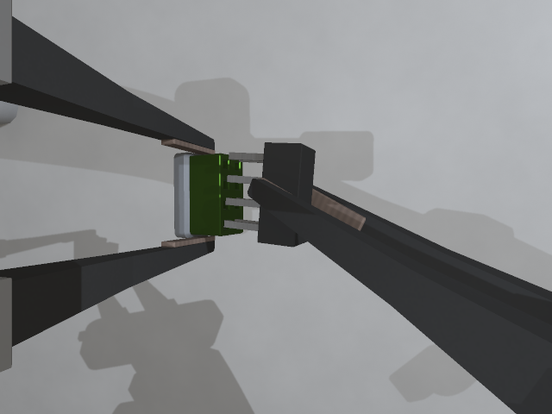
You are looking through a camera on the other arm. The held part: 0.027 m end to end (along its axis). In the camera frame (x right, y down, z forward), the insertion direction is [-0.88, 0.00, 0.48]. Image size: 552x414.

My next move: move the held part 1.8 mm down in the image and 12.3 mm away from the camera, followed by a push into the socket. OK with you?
No. Swing the held part's rear end 5.2 degrees up in the image and 7.8 degrees towards the camera, pivoting on its leading end. Then make that move, and push it straight in.
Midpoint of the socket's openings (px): (232, 195)
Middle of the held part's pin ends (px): (233, 190)
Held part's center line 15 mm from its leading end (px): (271, 193)
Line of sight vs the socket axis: 54.6 degrees
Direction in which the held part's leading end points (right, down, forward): [-0.93, -0.09, 0.35]
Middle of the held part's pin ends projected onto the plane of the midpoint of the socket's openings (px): (213, 190)
